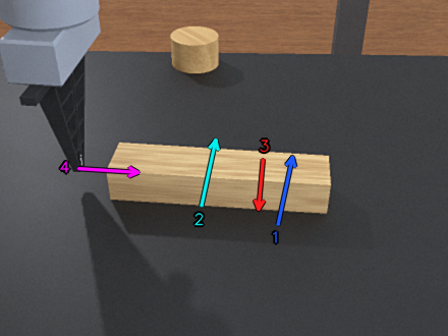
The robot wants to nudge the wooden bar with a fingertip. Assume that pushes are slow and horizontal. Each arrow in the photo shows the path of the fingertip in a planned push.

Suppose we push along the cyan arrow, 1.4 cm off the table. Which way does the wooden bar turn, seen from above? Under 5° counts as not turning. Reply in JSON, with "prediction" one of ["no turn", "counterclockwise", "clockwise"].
{"prediction": "clockwise"}
